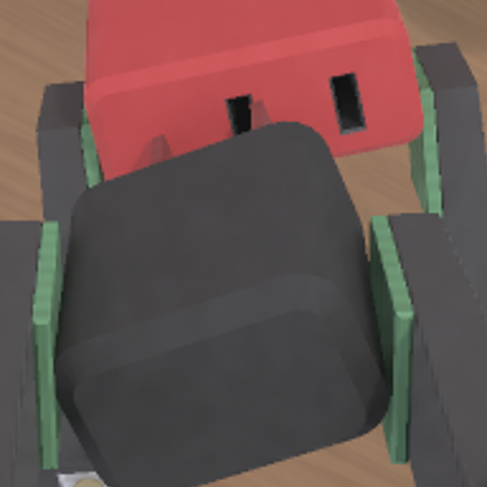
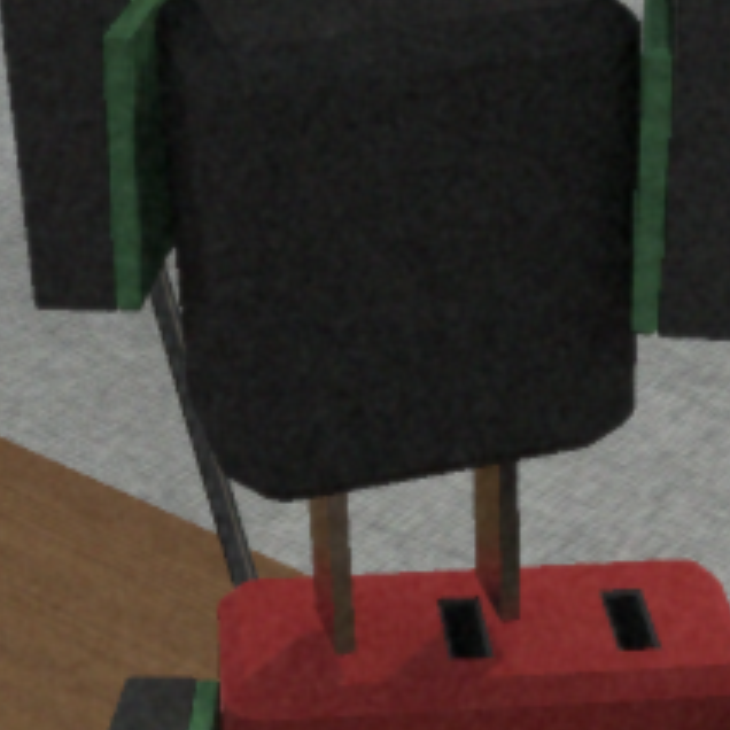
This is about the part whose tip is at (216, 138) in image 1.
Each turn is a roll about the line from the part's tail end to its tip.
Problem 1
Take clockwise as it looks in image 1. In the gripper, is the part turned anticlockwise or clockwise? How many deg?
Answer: Anticlockwise, 22°
